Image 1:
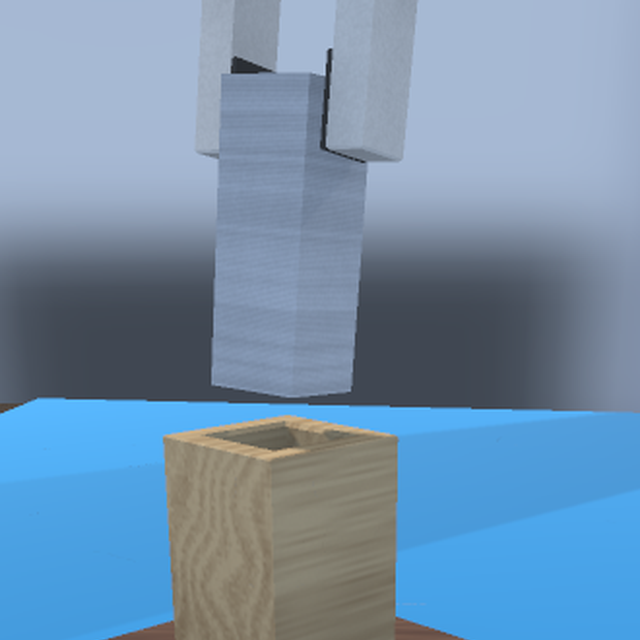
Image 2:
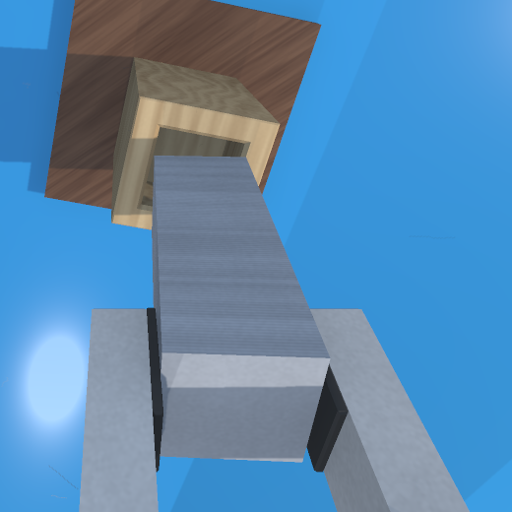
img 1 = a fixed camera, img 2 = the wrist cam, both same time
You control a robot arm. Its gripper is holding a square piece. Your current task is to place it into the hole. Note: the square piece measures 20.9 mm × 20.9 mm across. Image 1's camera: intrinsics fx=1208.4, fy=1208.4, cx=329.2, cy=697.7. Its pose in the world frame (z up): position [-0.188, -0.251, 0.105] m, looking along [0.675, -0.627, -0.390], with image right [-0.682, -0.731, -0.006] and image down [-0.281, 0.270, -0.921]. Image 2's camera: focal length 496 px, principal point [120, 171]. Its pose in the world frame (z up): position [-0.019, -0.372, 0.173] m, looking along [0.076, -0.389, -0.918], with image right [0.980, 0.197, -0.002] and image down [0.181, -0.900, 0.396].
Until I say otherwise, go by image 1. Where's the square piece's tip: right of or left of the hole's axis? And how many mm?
right, 0.6 mm
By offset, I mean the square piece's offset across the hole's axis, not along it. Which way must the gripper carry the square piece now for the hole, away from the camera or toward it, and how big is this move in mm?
Toward the camera, 0.6 mm.
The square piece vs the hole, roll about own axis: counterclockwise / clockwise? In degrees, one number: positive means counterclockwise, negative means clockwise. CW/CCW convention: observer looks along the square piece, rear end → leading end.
11
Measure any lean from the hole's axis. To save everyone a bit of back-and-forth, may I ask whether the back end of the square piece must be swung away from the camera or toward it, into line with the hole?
Toward
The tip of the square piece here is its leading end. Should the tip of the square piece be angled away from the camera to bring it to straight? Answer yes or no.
yes
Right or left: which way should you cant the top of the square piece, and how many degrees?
Left, 4 degrees
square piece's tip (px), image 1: [281, 388]
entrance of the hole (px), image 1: [280, 434]
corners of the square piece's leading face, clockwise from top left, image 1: [211, 384], [273, 379], [351, 391], [291, 397]
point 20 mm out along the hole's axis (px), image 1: [278, 337]
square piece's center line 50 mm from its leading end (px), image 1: [295, 126]
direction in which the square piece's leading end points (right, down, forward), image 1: [-0.07, 0.93, 0.36]
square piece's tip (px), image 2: [196, 195]
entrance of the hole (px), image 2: [192, 176]
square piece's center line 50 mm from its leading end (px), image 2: [228, 364]
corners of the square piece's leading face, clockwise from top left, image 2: [154, 155], [246, 157], [236, 233], [151, 231]
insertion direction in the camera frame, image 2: [0.00, -0.40, 0.92]
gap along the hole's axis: 9.6 mm
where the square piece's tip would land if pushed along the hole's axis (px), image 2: [191, 179]
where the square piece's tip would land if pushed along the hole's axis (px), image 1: [282, 434]
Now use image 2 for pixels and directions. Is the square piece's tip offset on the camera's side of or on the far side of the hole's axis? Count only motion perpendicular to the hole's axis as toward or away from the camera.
far side
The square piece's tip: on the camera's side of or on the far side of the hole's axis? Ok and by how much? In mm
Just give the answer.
far side, 0.8 mm
